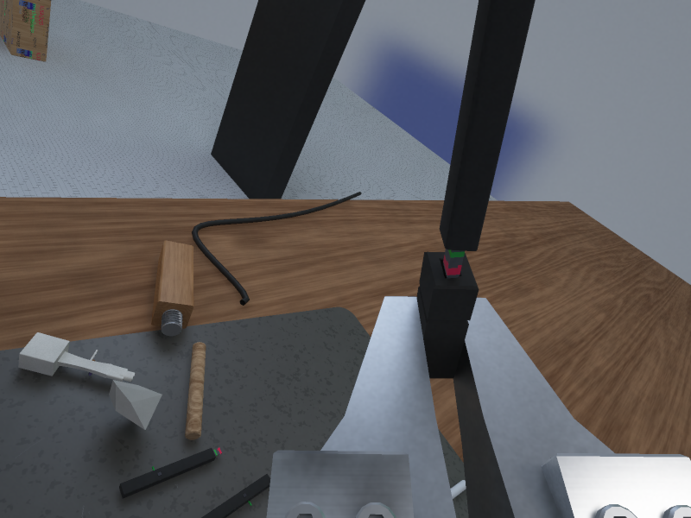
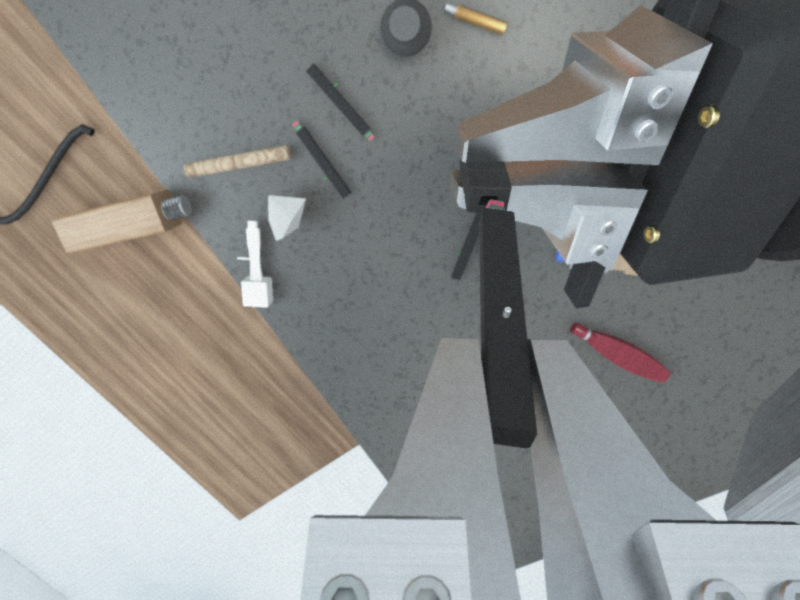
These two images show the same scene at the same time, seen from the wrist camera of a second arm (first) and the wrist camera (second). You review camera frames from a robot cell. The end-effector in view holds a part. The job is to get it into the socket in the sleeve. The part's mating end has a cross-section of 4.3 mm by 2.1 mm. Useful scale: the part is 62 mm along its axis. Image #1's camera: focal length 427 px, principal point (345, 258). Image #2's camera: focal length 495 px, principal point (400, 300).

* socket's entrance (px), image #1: (450, 268)
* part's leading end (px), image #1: (450, 272)
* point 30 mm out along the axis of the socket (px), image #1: (492, 78)
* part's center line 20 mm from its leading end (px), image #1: (474, 152)
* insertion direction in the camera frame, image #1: [-0.02, 0.79, 0.61]
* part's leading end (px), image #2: (495, 203)
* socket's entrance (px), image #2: (488, 200)
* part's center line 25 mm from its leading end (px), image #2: (499, 271)
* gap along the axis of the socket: 0 mm
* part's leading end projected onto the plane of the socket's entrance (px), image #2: (495, 202)
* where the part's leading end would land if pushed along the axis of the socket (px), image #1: (450, 274)
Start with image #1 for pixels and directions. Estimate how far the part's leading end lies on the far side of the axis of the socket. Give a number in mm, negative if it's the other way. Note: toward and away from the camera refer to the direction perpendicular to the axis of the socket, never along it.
-2
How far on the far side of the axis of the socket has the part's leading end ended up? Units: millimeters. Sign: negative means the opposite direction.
-2
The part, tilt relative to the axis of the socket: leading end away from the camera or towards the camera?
towards
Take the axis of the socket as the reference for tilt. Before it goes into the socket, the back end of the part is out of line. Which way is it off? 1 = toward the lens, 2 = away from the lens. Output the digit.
2
